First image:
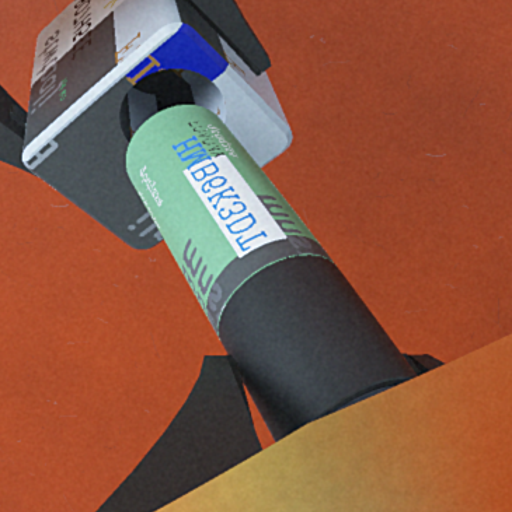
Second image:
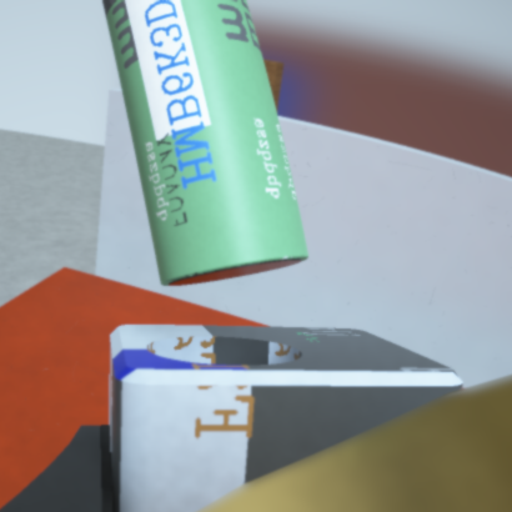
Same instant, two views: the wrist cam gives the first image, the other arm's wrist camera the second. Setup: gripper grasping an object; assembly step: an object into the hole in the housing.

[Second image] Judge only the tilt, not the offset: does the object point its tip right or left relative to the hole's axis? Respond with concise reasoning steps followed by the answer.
Tip at (235, 273)
30 mm back along its center line: (191, 72)
If it were straight, that would be at (237, 60)
The difference has a component of 46.5 px left
At about 7.06 px/mm, that's 46.5 / 7.06 = 6.6 mm
Its back end leans asin(6.6 / 30) = 13° that way, so its tip points right
Answer: right
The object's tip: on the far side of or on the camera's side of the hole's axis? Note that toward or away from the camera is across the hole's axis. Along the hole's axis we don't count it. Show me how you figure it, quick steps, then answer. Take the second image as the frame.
The second image: tip at (235, 273), hole at (224, 349)
The first image: tip at (177, 151), hole at (173, 115)
Let g be the gap along the axis, d the offset away from the second image's camera, and s the offset to the right in the second image
s ≈ 1.1 mm
In the second image it looks 10.6 mm out along the axis: 0.98 g + 0.18 d = 10.6
In the first image it looks 7.0 mm out along the axis: 0.51 g + 0.8 d + 0.3 s = 7.0
Solving: g = 10.5 mm, d = 1.6 mm
Answer: far side
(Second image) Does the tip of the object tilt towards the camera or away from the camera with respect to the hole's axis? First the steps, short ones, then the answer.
If it were straight, the object would be seen about 86° from end-on
It's seen about 94° from end-on
Its back end leans 94 - 86 = 8° away from the camera, so its tip points towards the camera
Answer: towards
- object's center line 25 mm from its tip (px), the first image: (229, 228)
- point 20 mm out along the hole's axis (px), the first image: (183, 171)
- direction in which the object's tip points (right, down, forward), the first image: [-0.31, -0.67, 0.67]
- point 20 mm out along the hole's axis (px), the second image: (228, 203)
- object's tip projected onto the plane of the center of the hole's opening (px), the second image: (232, 347)
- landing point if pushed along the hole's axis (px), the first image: (172, 124)
